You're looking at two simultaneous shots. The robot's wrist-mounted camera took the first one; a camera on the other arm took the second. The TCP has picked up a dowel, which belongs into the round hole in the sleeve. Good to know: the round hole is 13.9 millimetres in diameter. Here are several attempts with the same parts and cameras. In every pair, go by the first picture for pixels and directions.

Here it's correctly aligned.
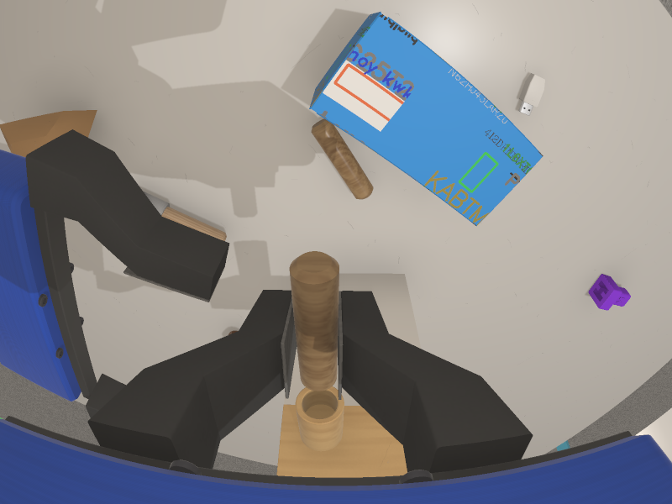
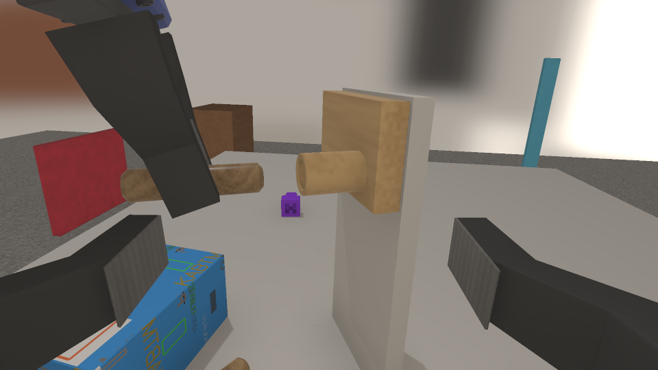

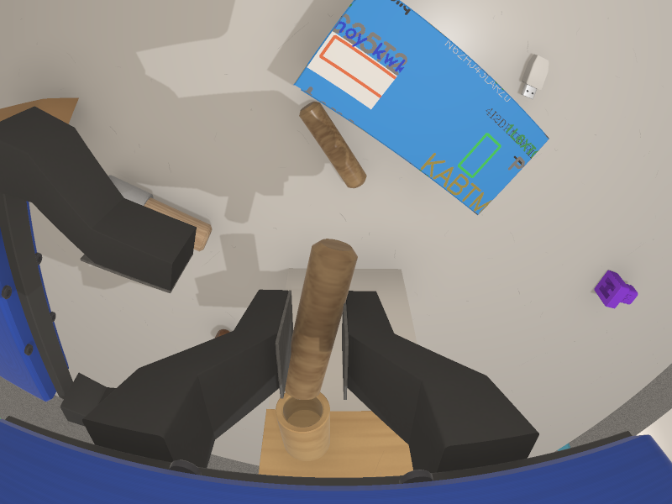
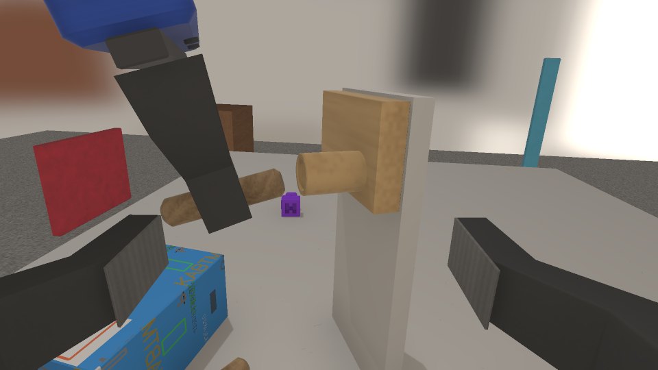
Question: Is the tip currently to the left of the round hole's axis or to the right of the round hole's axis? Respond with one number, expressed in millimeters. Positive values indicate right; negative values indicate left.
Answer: 0
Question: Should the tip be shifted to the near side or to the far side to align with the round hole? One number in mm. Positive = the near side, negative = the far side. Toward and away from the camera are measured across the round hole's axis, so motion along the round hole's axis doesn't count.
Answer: 2
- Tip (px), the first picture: (300, 390)

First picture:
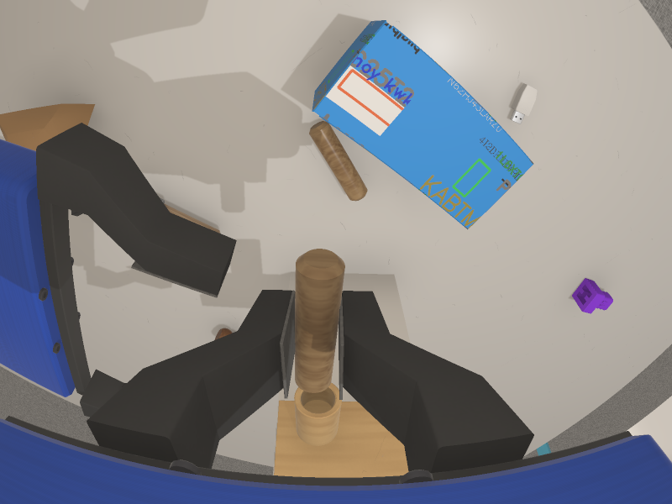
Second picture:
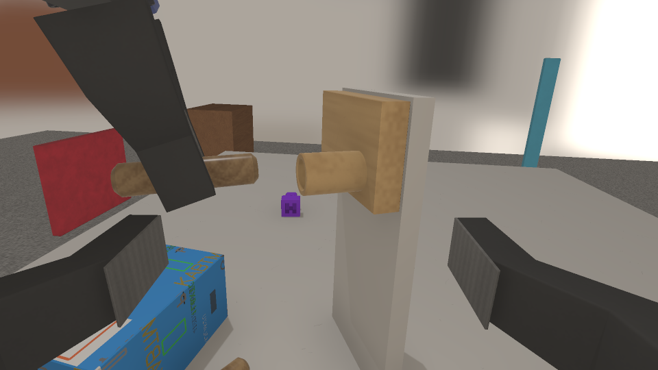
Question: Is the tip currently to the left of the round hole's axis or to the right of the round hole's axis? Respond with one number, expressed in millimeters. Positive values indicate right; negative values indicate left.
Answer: -2
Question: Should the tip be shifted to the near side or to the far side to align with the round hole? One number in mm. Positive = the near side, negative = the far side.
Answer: -5
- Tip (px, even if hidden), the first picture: (313, 381)

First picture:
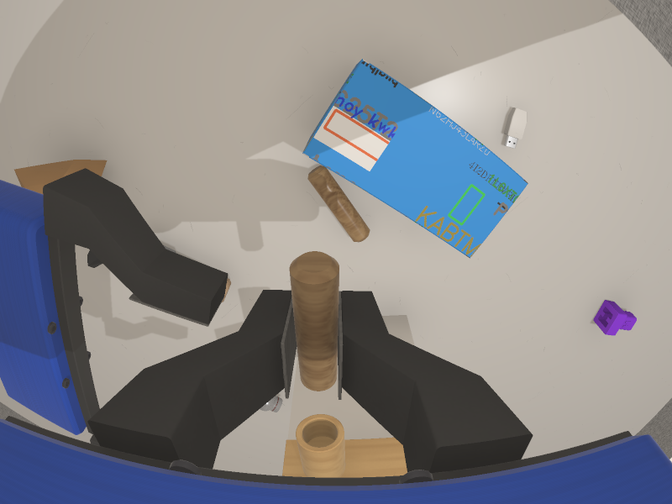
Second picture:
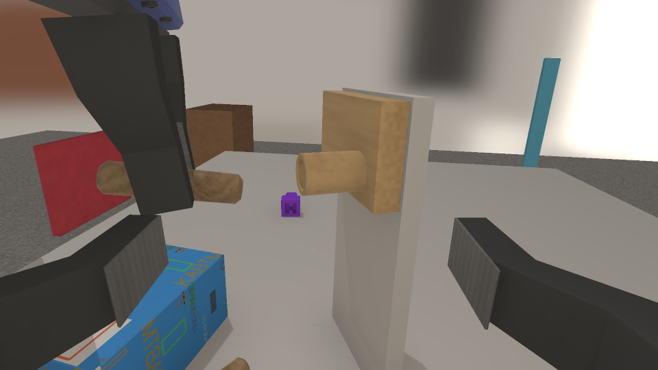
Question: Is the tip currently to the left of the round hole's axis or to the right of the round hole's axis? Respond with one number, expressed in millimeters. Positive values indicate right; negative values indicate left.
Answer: 2
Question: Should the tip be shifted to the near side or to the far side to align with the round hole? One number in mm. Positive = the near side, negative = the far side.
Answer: 5
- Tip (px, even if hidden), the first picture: (318, 379)
